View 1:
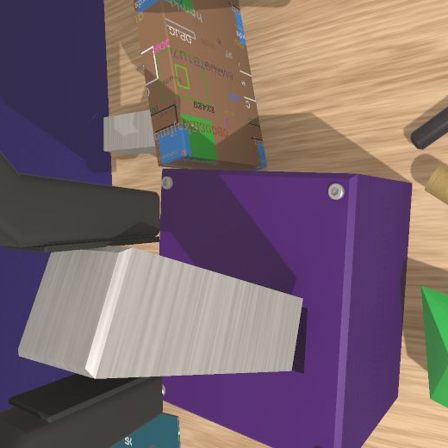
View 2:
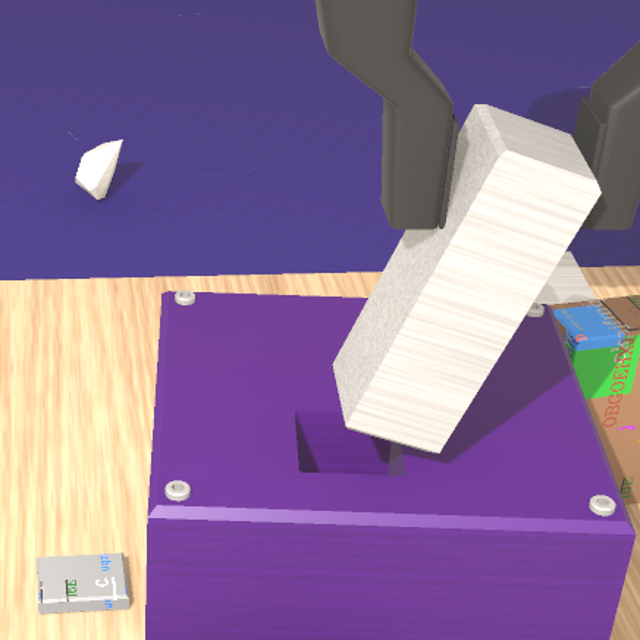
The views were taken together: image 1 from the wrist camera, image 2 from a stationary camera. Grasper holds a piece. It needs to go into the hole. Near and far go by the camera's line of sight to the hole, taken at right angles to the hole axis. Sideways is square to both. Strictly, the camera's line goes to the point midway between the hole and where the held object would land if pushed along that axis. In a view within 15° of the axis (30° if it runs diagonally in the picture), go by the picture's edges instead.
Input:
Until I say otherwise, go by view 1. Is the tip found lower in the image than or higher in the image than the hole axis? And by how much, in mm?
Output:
Higher, 2.3 mm
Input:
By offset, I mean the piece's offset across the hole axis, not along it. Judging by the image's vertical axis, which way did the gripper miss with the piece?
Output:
Up
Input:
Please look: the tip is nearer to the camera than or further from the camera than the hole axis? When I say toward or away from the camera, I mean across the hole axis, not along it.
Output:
Nearer
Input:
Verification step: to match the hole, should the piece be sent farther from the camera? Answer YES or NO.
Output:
YES
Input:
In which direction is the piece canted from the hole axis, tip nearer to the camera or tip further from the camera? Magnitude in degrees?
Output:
Further, 11.9°
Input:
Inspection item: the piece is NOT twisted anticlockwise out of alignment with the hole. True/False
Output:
False
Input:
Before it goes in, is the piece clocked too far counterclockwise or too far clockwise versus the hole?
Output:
counterclockwise
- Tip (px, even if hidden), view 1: [270, 329]
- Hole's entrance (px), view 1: [278, 334]
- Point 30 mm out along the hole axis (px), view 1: [210, 367]
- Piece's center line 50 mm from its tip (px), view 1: [129, 310]
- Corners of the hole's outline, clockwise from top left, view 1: [253, 296], [307, 308], [304, 374], [250, 357]
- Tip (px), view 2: [382, 412]
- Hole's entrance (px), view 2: [348, 442]
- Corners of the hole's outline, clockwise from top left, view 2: [294, 410], [395, 413], [406, 475], [299, 472]
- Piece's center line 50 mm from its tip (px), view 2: [506, 200]
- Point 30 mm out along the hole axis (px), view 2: [362, 314]
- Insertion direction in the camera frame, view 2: [-0.03, 0.84, 0.54]
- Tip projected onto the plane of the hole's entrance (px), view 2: [376, 455]
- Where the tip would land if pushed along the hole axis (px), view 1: [289, 320]
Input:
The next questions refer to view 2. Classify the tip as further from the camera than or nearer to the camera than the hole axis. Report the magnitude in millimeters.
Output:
Nearer, 3.2 mm
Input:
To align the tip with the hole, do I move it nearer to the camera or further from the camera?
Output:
Further
